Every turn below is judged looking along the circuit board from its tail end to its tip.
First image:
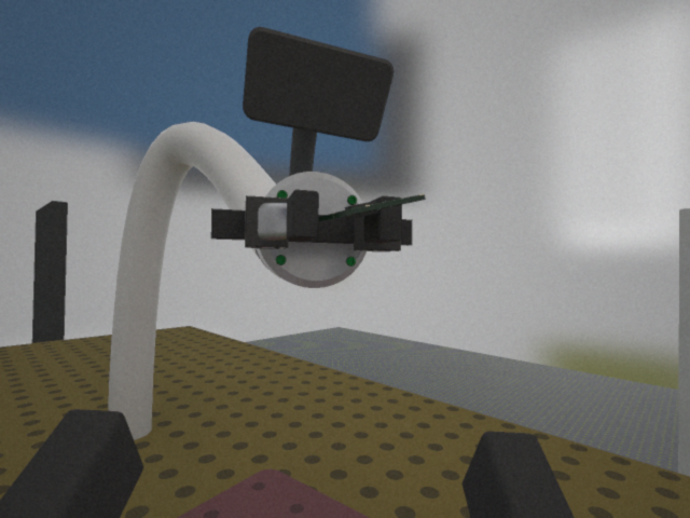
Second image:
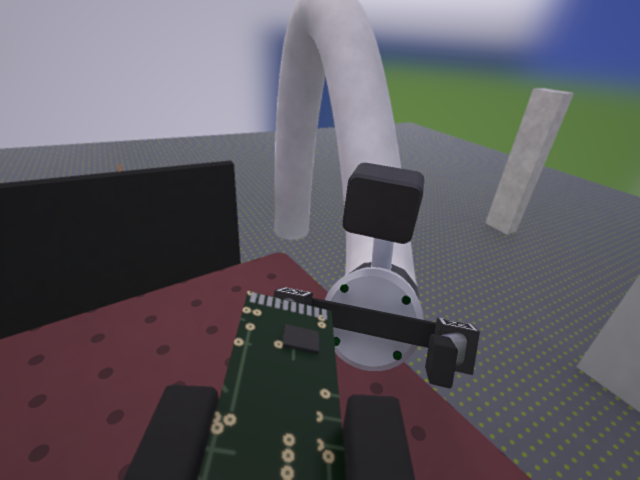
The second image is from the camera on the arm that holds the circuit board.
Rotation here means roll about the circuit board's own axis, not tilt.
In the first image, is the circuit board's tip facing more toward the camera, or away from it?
toward
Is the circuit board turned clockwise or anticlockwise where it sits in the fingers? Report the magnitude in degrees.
14.3 degrees clockwise
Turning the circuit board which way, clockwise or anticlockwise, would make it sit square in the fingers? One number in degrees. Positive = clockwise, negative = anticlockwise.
-14.3
